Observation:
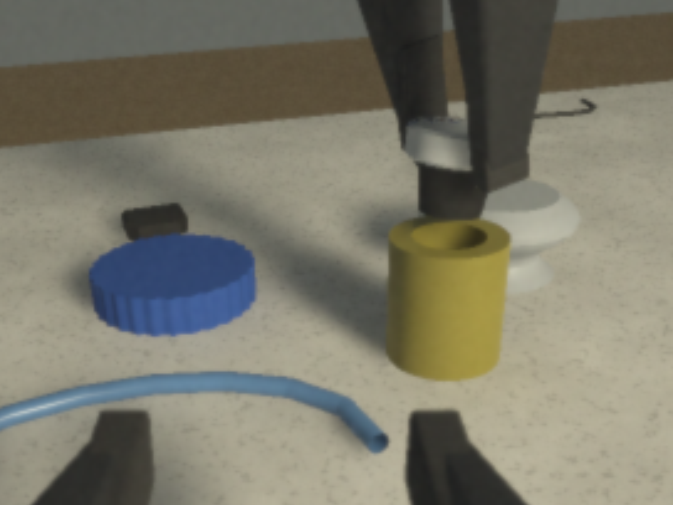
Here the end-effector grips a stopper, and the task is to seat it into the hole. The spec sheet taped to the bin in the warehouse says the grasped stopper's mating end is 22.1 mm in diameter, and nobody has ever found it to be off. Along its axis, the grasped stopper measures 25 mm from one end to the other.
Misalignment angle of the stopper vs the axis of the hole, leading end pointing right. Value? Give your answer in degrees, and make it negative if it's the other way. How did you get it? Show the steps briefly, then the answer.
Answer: Leading end at x=449, y=211
20 mm back along its center line: x=459, y=144
If it were straight, that would be at x=453, y=145
The difference has a component of 5.7 px right
At about 3.54 px/mm, that's 5.7 / 3.54 = 1.6 mm
Its tail end leans asin(1.6 / 20) = 5° that way, so its leading end points left
Final answer: -5
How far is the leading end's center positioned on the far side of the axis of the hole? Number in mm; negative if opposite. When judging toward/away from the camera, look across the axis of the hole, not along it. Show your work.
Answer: Leading end at x=449, y=211, hole at x=449, y=235
Gap along the axis ≈ 7.3 mm
Pushed straight in, it lands at x=448, y=234
Its miss has a component of 1.0 px to the far side
Scale that way ≈ 1.21 px/mm
Offset = 1.0 / 1.21 = 0.8 mm
Final answer: 0.8
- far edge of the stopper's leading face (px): x=449, y=203
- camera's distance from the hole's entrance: 26.4 cm
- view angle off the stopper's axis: 75°
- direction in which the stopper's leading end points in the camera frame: [-0.06, 0.91, 0.42]
